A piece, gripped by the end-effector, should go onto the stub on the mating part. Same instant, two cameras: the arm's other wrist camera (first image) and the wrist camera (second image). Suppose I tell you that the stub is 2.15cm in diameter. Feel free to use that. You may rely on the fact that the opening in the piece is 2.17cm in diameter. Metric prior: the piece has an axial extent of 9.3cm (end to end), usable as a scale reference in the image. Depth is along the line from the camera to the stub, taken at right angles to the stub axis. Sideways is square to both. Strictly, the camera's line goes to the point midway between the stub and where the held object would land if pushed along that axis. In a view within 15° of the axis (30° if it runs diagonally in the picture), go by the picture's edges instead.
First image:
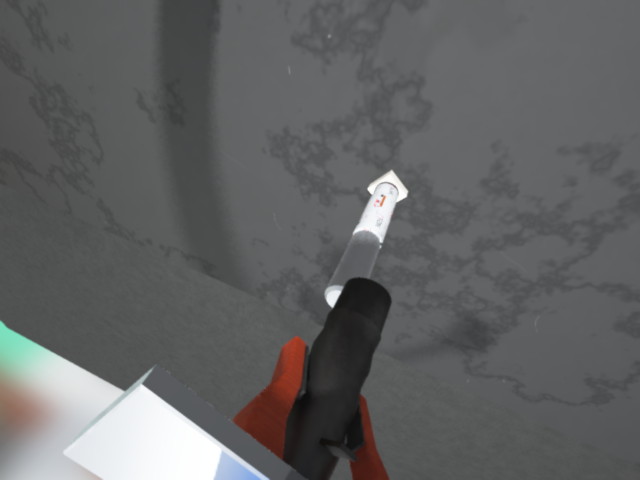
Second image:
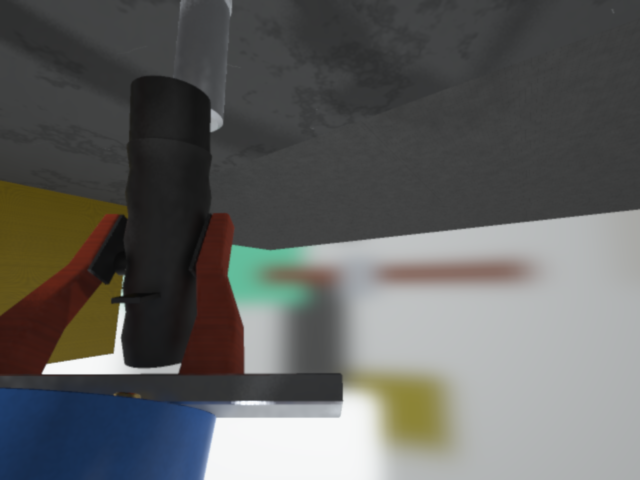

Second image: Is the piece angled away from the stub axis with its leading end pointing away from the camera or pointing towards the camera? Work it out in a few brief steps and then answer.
If it were straight, the piece would be seen about 58° from end-on
It's seen about 63° from end-on
Its back end leans 63 - 58 = 5° away from the camera, so its leading end points towards the camera
Answer: Towards
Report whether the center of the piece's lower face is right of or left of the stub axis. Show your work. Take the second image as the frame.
Leading end at [173, 96], stub at [196, 122]
Gap along the axis ≈ 2.3 mm
Pushed straight on, it lands at [173, 90]
Its miss has a component of 26.2 px left
Scale that way ≈ 2.82 px/mm
Offset = 26.2 / 2.82 = 9.3 mm
Answer: Left
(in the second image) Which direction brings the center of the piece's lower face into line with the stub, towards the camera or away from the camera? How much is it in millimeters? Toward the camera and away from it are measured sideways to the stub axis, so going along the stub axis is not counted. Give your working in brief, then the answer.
The second image: leading end at [173, 96], stub at [196, 122]
The first image: leading end at [367, 294], stub at [340, 301]
Let g be the gap along the axis, d the offset away from the second image's camera, and s the offset to the right in the second image
s ≈ -9.3 mm
In the second image it looks -7.1 mm out along the axis: 0.87 g + 0.49 d + 0.02 s = -7.1
In the first image it looks 11.4 mm across the axis (right is positive): -0.87 d + 0.49 s = 11.4
Solving: g = 2.4 mm, d = -18.3 mm
Answer: 18.3 mm away
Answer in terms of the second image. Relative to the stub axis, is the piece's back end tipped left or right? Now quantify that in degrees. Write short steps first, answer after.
Leading end at [173, 96]
50 mm back along its center line: [170, 231]
If it were straight, that would be at [159, 229]
The difference has a component of 10.5 px right
At about 3.29 px/mm, that's 10.5 / 3.29 = 3.2 mm
Its back end leans asin(3.2 / 50) = 4° that way, so its leading end points left
Answer: 4° right
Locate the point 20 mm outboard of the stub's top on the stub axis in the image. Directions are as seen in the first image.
[329, 329]
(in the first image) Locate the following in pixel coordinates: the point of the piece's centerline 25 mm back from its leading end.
[350, 334]
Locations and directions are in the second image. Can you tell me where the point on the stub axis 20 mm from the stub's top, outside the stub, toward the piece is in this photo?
[193, 164]
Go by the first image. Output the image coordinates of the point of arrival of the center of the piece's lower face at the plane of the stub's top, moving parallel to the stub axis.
[368, 291]
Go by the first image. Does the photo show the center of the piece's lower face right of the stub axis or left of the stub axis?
Right
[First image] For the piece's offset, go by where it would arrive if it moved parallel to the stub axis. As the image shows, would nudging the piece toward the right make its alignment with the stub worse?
Yes
